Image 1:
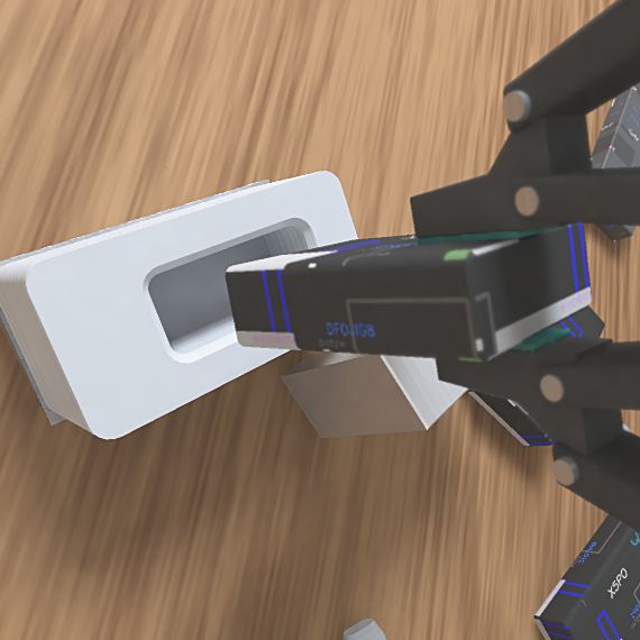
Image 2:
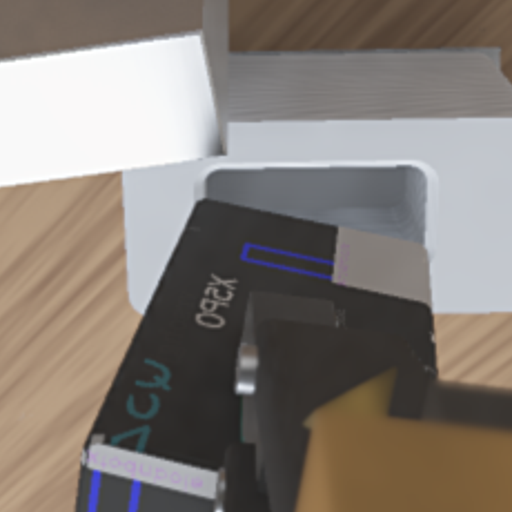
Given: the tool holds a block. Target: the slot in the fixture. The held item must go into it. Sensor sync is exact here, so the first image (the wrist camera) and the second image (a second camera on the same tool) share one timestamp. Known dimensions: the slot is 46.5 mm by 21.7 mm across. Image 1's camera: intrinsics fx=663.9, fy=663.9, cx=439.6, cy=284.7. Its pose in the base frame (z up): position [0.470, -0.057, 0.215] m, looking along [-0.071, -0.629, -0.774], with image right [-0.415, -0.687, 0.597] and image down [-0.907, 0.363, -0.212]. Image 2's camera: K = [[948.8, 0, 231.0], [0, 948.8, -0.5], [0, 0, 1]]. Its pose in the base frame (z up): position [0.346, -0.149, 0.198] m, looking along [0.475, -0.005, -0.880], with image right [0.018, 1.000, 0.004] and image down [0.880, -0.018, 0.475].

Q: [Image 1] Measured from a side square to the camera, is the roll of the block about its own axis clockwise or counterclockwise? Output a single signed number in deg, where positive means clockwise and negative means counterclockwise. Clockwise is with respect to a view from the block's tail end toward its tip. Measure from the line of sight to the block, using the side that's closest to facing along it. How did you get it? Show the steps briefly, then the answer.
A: Across its tip, its midline runs from (297, 254) to (309, 322)
Square to the camera, that would run from (302, 254) to (303, 323)
So it's rolled about 11° counterclockwise
Final answer: -11

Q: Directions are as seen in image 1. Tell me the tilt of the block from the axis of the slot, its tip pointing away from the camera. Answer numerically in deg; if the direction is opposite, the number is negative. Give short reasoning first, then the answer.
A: Tip at (303, 288)
50 mm back along its center line: (465, 284)
If it were straight, that would be at (438, 289)
The difference has a component of 29.7 px away from the camera
At about 3.66 px/mm, that's 29.7 / 3.66 = 8.1 mm
Its tail end leans asin(8.1 / 50) = 9° that way, so its tip points towards the camera
Final answer: -9

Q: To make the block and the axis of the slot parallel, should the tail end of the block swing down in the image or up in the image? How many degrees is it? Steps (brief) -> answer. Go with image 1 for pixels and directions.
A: Tip at (303, 288)
50 mm back along its center line: (465, 284)
If it were straight, that would be at (438, 289)
The difference has a component of 5.2 px up in the image
At about 5.04 px/mm, that's 5.2 / 5.04 = 1.0 mm
Its tail end leans asin(1.0 / 50) = 1° that way, so its tip points down in the image
Final answer: down, 1°

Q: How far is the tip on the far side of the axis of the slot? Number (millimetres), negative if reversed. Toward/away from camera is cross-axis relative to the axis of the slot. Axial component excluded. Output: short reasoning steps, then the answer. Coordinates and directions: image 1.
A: Image 1: tip at (303, 288), slot at (245, 286)
Image 2: tip at (302, 264), slot at (316, 219)
Let g be the gap along the axis, d the offset away from image 1's camera, and s the offset downward in image 1
s ≈ 0.6 mm
In image 1 it looks 13.9 mm out along the axis: 0.44 g + 0.9 d = 13.9
In image 2 it looks 7.6 mm out along the axis: 0.48 g - 0.45 d - 0.75 s = 7.6
Solving: g = 21.4 mm, d = 5.0 mm
Final answer: 5.0

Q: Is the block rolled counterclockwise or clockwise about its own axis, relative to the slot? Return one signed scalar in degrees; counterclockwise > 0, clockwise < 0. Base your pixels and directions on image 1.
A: -9

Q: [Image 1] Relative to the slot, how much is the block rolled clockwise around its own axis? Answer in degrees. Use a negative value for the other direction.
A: 9
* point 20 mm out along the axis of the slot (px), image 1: (282, 286)
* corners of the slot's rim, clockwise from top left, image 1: (146, 279), (302, 221), (326, 291), (178, 360)
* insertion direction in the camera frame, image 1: [-0.68, 0.00, 0.74]
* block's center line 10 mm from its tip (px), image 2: (297, 292)
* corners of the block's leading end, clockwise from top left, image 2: (198, 198), (425, 246), (407, 330), (186, 281)
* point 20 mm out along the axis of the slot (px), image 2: (325, 270)
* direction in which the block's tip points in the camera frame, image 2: [0.16, -0.22, 0.96]
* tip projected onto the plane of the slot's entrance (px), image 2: (295, 208)
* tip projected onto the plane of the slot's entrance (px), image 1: (261, 288)
